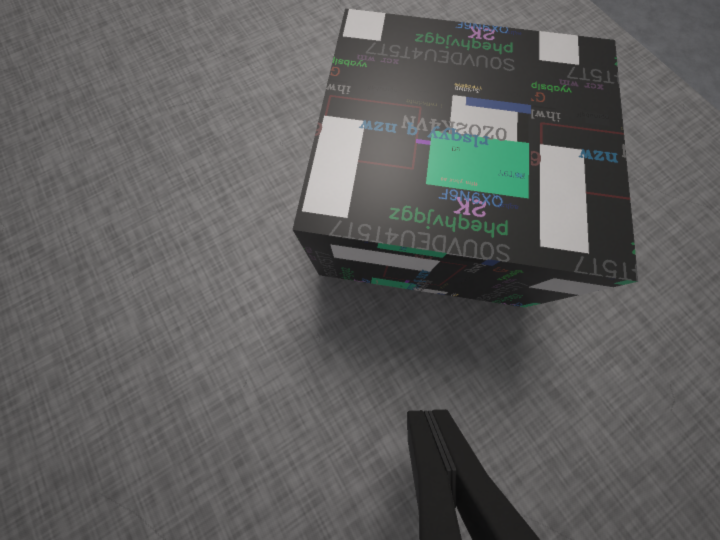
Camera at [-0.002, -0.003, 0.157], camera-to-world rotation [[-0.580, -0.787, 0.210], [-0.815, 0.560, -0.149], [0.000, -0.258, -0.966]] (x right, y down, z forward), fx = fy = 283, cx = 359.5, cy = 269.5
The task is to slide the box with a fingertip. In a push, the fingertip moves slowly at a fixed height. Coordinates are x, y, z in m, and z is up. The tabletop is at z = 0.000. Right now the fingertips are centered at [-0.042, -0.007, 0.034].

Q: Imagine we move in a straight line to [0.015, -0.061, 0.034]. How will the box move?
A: It slides along with almost no turn.

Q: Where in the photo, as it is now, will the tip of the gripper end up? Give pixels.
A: [441, 238]

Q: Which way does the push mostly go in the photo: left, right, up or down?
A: up

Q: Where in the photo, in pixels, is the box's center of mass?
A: [445, 174]

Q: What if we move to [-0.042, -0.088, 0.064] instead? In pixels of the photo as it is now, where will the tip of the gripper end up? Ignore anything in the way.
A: [639, 292]
